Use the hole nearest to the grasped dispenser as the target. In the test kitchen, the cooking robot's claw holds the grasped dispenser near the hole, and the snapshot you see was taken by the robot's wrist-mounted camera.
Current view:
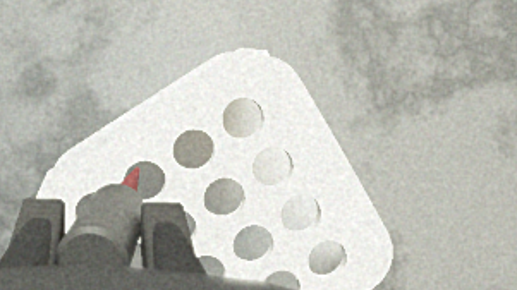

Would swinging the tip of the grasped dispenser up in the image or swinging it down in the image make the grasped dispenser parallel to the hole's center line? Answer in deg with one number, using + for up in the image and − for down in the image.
0
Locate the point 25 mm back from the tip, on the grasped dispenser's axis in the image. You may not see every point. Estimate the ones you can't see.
(128, 186)
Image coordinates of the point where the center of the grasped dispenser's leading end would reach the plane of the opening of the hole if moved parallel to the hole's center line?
(136, 165)
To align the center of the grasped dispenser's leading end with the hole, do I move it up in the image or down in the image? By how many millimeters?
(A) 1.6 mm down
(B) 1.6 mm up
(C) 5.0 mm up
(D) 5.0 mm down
D
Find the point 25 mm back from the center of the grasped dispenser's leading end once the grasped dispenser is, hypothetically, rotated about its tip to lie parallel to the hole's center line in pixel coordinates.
(140, 185)
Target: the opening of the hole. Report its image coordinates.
(144, 181)
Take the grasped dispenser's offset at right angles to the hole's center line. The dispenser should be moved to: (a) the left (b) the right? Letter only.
b
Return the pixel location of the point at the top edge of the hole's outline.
(144, 160)
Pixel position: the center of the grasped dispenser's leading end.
(137, 169)
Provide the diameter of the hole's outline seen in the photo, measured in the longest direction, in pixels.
43
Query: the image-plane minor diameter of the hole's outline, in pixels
42
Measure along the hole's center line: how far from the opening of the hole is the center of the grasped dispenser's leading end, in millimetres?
Unclear from nearly end-on: about 0 to 17 mm. A side view would help.
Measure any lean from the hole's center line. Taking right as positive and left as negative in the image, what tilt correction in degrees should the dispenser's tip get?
-7°
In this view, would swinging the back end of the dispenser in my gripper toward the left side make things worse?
Yes
